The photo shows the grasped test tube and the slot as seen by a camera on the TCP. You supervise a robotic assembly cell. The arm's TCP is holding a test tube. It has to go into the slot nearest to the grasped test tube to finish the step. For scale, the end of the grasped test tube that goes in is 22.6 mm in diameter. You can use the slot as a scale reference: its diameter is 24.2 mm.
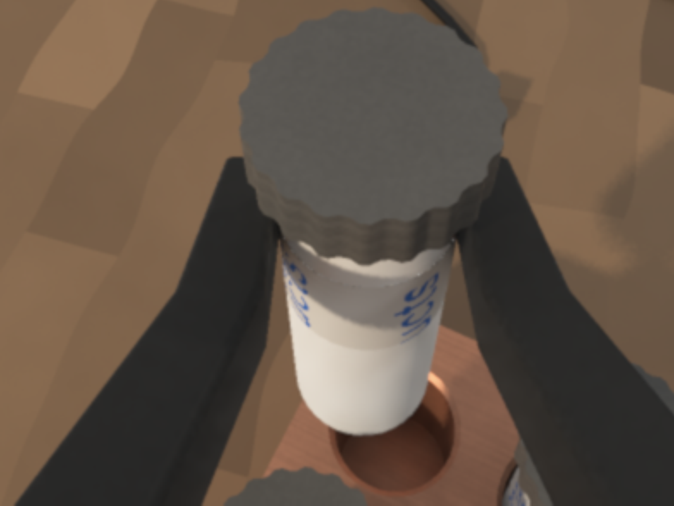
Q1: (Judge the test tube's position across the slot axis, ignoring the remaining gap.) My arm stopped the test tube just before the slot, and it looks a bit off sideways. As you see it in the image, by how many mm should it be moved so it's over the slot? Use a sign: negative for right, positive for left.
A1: -6.1 mm
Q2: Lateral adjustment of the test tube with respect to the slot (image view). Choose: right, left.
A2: Right
